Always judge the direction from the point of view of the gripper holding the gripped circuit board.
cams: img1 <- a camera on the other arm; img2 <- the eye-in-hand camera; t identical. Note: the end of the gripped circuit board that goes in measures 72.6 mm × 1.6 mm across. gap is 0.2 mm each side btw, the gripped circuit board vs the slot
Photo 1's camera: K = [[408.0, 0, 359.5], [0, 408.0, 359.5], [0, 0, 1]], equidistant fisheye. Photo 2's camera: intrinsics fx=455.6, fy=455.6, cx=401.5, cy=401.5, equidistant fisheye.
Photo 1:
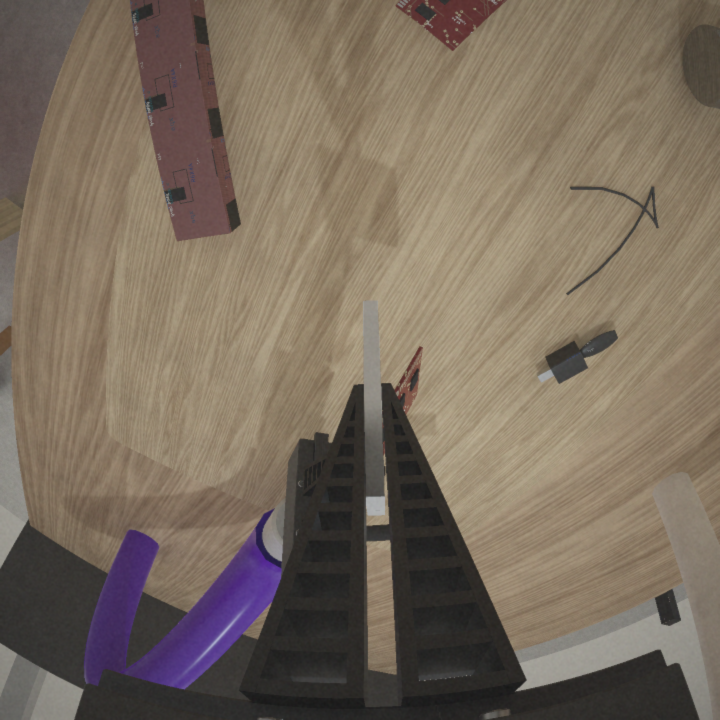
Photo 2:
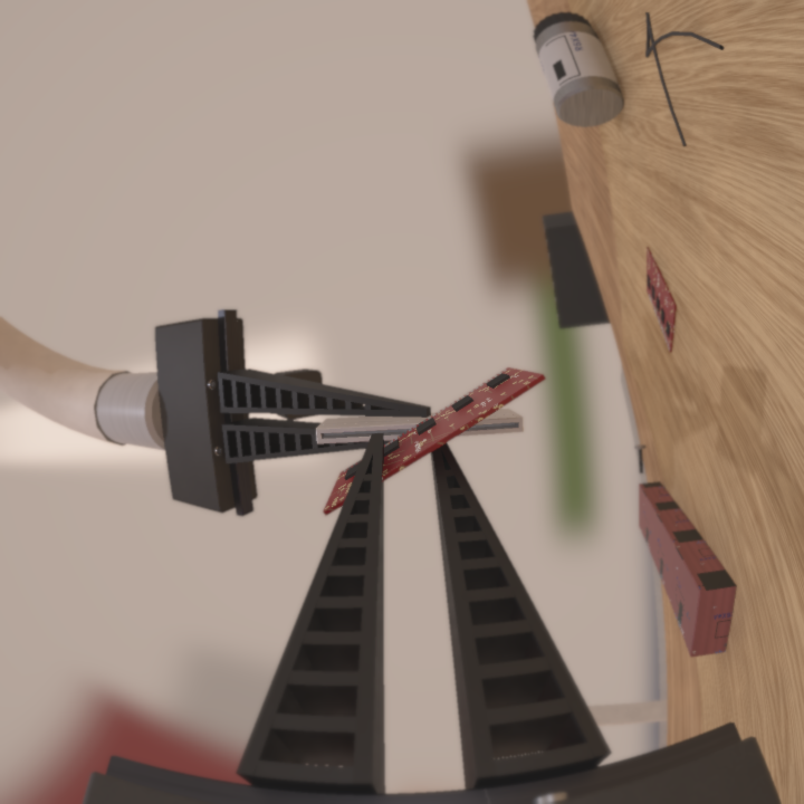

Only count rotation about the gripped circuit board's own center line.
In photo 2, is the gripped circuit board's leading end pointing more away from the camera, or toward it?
Away
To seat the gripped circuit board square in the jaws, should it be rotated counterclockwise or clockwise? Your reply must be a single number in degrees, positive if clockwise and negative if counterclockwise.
29
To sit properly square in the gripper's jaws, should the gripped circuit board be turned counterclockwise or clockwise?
Clockwise
